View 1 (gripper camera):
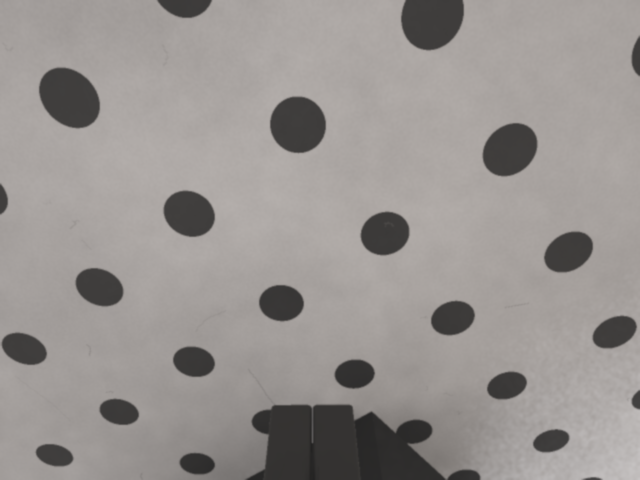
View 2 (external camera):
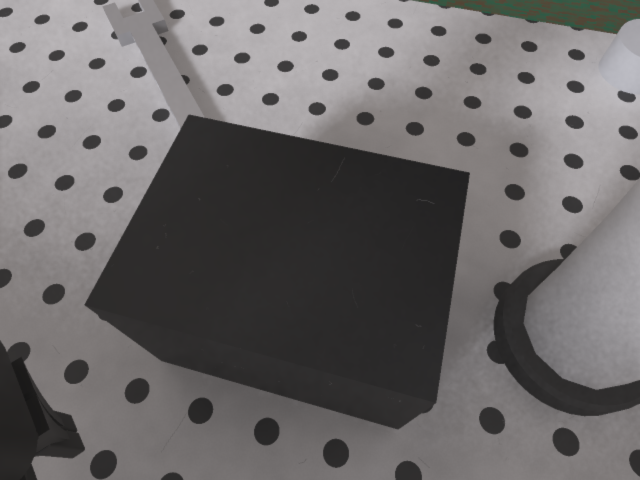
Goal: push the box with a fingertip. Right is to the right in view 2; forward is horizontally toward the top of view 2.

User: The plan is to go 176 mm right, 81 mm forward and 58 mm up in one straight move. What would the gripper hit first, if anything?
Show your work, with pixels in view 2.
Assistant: Path of the gripper's tip: (71, 436) to (444, 226)
Height above the table: 38 mm to 96 mm
After 52 mm, a finger hits the box at (141, 320).
Answer: The box
